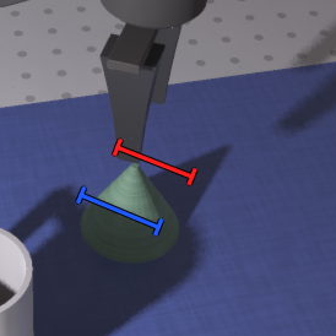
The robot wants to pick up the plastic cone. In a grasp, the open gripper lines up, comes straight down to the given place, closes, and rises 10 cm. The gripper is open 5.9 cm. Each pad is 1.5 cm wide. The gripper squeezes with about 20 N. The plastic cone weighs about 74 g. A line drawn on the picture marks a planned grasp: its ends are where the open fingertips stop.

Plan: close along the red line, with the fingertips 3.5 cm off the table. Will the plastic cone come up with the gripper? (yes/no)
no
